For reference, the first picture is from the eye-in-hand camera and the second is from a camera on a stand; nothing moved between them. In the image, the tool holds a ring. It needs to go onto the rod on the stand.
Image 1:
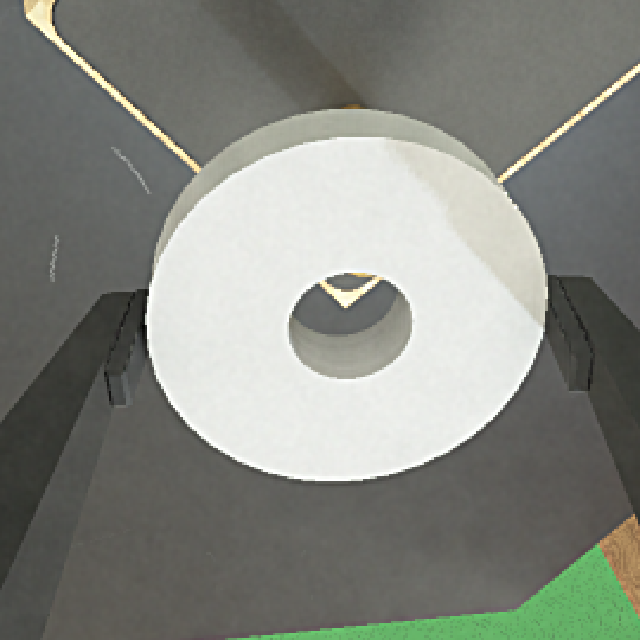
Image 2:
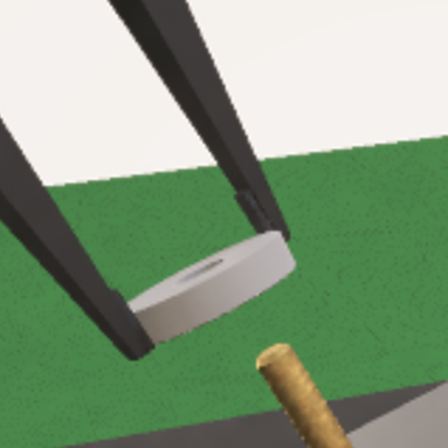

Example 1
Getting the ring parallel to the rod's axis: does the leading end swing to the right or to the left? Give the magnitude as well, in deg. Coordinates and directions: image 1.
5.0° right
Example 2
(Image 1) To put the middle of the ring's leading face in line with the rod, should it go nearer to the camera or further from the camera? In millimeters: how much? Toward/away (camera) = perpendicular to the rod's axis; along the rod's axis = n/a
4 mm further
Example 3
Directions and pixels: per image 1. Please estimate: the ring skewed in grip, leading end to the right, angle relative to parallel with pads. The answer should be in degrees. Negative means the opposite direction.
-5.7
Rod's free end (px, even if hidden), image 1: (366, 250)
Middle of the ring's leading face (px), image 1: (341, 286)
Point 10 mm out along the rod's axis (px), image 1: (370, 284)
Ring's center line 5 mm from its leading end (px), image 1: (346, 306)
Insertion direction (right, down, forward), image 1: [-0.02, -0.47, 0.88]
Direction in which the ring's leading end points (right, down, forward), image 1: [-0.10, -0.47, 0.88]
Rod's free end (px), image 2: (270, 350)
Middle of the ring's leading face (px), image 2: (215, 305)
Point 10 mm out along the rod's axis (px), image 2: (250, 319)
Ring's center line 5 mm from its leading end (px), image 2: (206, 288)
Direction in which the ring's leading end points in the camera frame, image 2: [0.43, 0.87, 0.25]
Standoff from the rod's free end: 18 mm
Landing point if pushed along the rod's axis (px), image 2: (251, 361)
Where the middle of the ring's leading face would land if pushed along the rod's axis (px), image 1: (338, 226)
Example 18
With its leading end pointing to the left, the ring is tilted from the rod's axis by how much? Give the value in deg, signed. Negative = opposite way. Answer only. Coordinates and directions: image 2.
4.3
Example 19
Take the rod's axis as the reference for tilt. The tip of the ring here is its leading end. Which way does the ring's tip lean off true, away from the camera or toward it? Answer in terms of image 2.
Toward
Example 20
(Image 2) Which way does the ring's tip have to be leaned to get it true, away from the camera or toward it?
Away
